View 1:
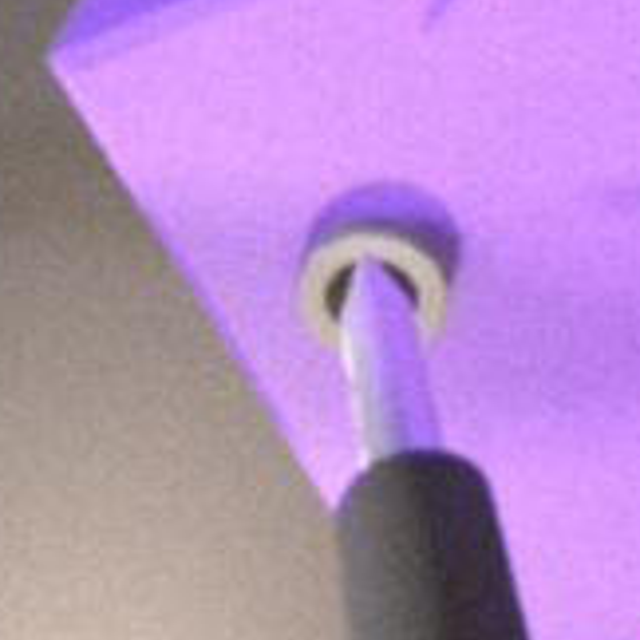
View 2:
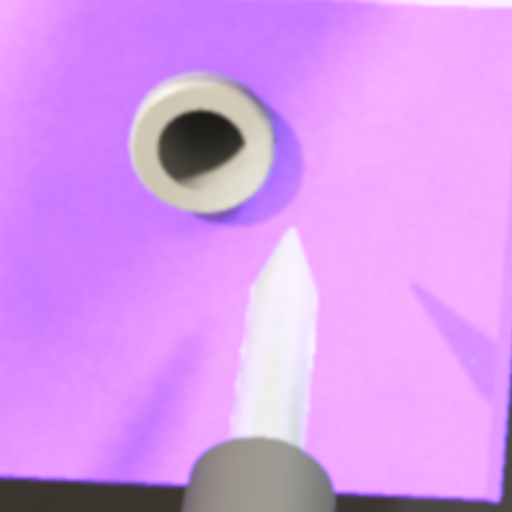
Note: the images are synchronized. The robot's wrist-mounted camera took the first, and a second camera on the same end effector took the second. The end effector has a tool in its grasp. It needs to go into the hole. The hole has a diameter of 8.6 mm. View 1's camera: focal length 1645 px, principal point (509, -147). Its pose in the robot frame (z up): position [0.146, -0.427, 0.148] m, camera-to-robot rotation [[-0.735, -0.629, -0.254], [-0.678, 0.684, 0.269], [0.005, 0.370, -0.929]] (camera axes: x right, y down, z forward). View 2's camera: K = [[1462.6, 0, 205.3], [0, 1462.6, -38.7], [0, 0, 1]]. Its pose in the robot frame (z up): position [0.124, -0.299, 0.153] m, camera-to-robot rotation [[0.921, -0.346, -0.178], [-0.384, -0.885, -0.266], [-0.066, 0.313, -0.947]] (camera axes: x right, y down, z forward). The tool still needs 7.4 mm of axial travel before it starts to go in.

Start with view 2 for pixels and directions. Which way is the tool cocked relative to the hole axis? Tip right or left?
Right
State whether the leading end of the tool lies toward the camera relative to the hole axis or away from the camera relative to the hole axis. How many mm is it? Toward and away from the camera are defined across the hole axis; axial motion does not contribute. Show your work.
View 2: tip at (291, 232), hole at (201, 150)
View 1: tip at (365, 256), hole at (371, 298)
Let g be the gap along the axis, d the offset away from view 2's camera, and s the offset to the right in view 2
s ≈ 9.0 mm
In view 2 it looks 6.0 mm out along the axis: 0.44 g + 0.9 d - 0.07 s = 6.0
In view 1 it looks -3.3 mm out along the axis: 0.6 g - 0.38 d - 0.7 s = -3.3
Solving: g = 7.4 mm, d = 3.8 mm
So: 3.8 mm away
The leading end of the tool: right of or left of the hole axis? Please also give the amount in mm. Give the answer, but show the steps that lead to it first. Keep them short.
Tip at (291, 232), hole at (201, 150)
Gap along the axis ≈ 7.4 mm
Pushed straight in, it lands at (292, 194)
Its miss has a component of 94.3 px right
Scale that way ≈ 10.45 px/mm
Offset = 94.3 / 10.45 = 9.0 mm
So: 9.0 mm right
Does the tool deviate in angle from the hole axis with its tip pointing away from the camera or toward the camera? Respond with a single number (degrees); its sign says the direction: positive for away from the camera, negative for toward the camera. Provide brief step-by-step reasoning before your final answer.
If it were straight, the tool would be seen about 29° from end-on
It's seen about 39° from end-on
Its rear end leans 39 - 29 = 10° away from the camera, so its tip points toward the camera
So: -10
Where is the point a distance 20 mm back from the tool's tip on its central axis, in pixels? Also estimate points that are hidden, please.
(272, 391)
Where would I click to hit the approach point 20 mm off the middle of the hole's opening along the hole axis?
(185, 255)
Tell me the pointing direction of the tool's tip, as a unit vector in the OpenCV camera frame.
[0.13, -0.47, 0.87]
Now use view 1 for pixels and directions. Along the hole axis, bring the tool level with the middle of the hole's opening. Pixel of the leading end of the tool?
(372, 205)
